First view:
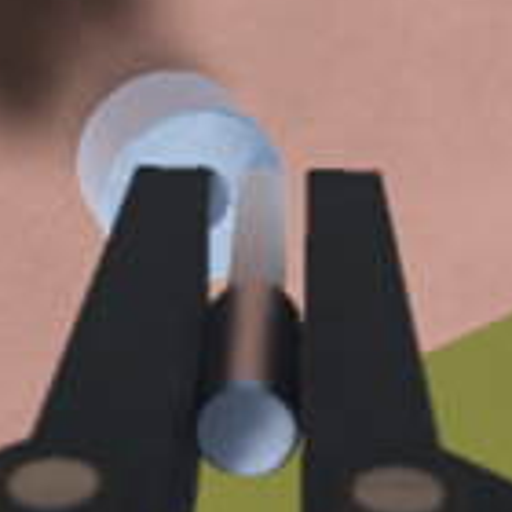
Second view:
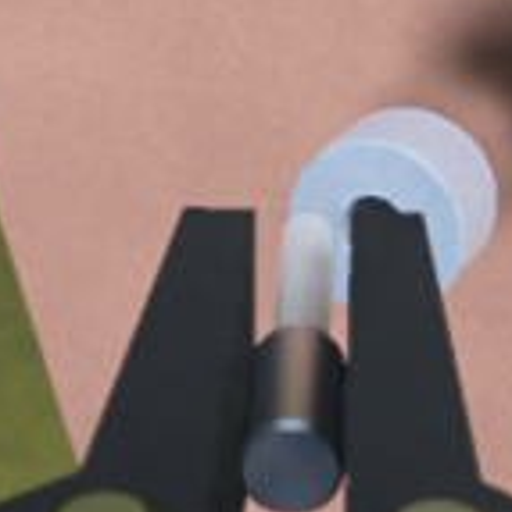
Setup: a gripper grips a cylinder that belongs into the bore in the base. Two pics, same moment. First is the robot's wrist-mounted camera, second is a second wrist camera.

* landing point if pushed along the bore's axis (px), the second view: (315, 230)
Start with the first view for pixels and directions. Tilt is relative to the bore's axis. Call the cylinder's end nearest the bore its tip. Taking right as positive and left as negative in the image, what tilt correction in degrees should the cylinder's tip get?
-20°
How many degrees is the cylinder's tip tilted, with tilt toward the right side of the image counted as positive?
20°
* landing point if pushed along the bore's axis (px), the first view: (257, 183)
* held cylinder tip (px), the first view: (263, 191)
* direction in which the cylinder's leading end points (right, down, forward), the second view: [0.03, -0.27, 0.96]
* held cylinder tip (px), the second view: (308, 236)
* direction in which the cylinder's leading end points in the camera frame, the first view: [0.03, -0.27, 0.96]
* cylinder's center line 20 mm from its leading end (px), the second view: (301, 326)
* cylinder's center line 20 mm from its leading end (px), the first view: (256, 283)
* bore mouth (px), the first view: (197, 199)
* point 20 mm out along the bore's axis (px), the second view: (295, 308)
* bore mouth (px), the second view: (373, 230)
